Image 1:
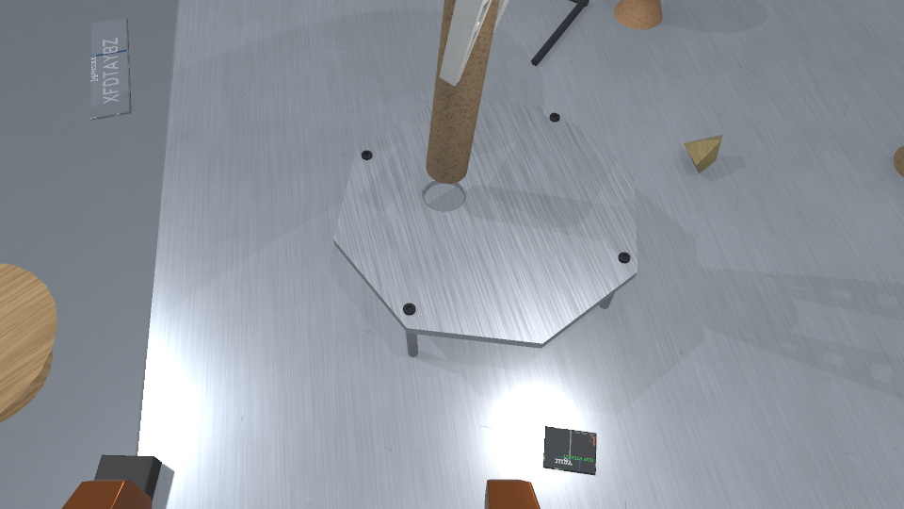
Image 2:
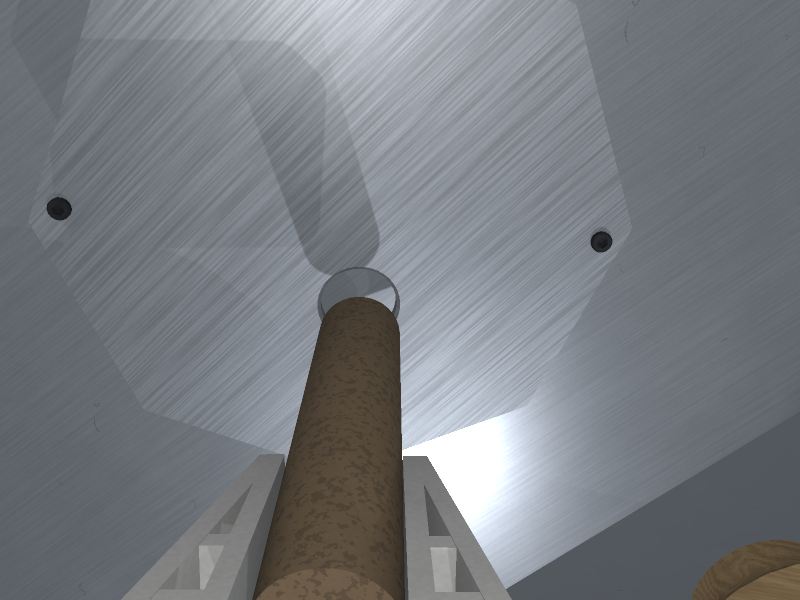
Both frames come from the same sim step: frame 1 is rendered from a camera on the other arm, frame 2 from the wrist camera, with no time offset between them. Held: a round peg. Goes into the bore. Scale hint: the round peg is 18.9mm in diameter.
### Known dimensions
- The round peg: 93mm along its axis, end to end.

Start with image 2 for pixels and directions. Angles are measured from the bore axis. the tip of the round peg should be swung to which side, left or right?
left
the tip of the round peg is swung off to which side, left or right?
right
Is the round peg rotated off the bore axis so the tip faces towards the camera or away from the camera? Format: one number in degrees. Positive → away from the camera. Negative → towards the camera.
4.2
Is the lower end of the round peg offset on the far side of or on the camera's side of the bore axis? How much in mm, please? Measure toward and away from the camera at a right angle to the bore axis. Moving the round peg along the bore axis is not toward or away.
Camera's side, 1 mm
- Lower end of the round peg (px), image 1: [446, 167]
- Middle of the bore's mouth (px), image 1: [444, 193]
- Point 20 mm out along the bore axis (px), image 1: [444, 166]
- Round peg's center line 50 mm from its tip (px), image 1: [459, 82]
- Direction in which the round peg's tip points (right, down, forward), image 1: [-0.11, 0.56, 0.82]
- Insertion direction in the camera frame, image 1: [-0.01, 0.54, 0.84]
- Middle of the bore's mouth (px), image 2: [358, 305]
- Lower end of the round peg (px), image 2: [359, 334]
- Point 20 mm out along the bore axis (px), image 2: [361, 340]
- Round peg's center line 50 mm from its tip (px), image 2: [347, 444]
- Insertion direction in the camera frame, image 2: [-0.08, -0.40, 0.91]
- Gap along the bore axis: 19 mm
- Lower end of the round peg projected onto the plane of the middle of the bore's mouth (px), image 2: [357, 301]
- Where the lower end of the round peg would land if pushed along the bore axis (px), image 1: [446, 193]
